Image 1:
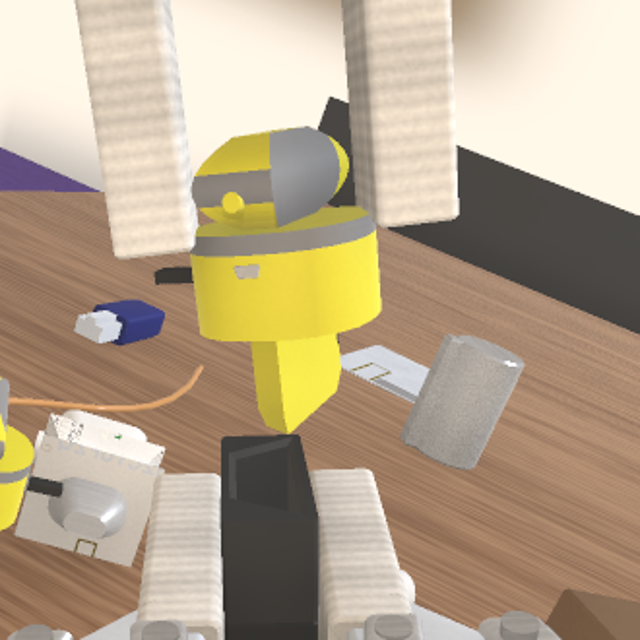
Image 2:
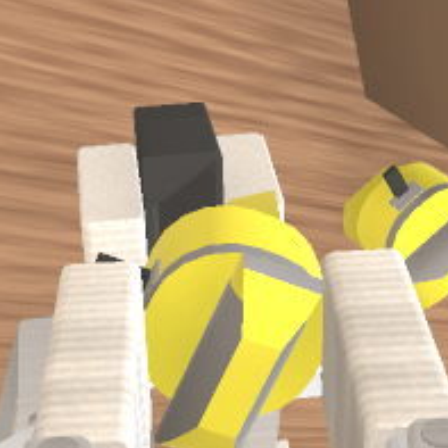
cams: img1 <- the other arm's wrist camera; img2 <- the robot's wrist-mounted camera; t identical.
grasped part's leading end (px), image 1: (299, 411)
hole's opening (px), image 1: (264, 472)
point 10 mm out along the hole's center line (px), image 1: (263, 409)
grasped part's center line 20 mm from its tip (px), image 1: (286, 282)
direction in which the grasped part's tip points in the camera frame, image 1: [0.12, 0.93, 0.34]
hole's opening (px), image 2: (187, 256)
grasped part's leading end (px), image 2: (225, 242)
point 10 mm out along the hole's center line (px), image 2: (193, 284)
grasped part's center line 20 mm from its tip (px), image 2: (231, 306)
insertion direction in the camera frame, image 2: [-0.11, -0.46, 0.88]
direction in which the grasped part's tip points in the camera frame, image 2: [-0.02, -0.47, 0.88]
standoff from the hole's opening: 7.8 mm
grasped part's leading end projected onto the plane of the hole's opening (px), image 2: (219, 221)
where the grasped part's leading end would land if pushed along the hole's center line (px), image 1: (299, 458)

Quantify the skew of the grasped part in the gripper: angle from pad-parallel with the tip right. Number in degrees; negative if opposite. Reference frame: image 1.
0

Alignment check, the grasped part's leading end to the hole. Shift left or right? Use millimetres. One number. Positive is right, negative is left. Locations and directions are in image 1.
-5.4

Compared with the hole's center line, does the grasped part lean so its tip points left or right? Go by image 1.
right

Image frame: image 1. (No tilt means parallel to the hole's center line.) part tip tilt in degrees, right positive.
5

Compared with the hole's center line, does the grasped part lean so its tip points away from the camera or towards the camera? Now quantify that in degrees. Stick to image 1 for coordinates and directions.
1° away

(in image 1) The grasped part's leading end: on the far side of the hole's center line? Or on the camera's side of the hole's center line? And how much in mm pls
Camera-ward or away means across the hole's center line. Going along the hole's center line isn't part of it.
6.3 mm to the far side

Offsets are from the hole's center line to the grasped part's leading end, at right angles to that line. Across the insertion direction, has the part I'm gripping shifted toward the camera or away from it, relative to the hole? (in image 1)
It has shifted away from the camera.

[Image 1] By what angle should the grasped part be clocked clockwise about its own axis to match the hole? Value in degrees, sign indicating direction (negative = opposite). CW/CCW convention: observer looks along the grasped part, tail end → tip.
-25
